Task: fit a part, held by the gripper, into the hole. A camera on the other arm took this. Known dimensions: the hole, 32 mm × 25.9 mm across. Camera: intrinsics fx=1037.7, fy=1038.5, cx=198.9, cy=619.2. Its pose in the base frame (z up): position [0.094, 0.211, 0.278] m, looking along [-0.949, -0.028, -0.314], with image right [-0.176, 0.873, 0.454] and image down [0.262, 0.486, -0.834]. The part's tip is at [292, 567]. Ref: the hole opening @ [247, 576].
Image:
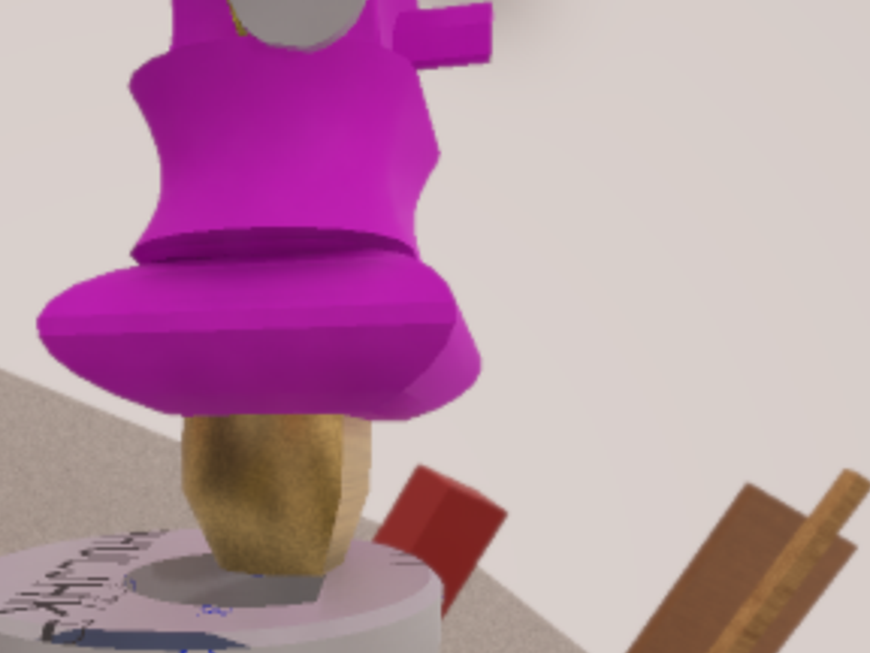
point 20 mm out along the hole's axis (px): [245, 417]
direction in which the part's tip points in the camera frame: [0.00, 0.99, 0.16]
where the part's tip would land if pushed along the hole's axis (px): [292, 576]
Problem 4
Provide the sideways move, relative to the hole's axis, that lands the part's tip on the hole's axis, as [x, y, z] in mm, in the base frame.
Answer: [0.1, -5.0, -2.8]
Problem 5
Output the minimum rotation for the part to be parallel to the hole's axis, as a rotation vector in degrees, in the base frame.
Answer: [1, 6, 3]
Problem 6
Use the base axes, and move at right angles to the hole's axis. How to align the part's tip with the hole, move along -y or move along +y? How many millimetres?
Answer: -y, 5.0 mm
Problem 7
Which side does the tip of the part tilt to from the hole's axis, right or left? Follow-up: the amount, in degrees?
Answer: left, 1°
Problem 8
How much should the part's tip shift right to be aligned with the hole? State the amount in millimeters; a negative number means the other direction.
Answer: -5.7
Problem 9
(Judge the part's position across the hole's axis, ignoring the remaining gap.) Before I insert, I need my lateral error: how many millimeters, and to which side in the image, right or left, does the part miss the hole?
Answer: 5.7 mm, right
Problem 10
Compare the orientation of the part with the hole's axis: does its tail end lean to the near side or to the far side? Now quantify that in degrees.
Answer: far side, 6°
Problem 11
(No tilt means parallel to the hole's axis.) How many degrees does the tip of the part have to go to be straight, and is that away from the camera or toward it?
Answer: 6°, away from the camera
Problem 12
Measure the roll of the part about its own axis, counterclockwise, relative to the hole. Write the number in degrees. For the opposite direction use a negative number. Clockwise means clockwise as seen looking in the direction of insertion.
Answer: -6
